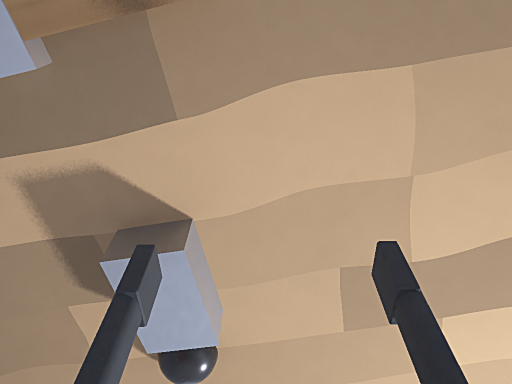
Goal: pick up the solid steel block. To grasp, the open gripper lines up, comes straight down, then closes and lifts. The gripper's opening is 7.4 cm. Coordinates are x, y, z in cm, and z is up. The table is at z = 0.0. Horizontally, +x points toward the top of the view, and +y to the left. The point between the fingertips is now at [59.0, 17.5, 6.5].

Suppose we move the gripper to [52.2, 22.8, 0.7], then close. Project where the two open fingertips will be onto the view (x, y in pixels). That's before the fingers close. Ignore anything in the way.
[107, 283] and [235, 282]

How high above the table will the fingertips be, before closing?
0.7 cm

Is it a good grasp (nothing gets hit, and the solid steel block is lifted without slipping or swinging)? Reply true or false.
true
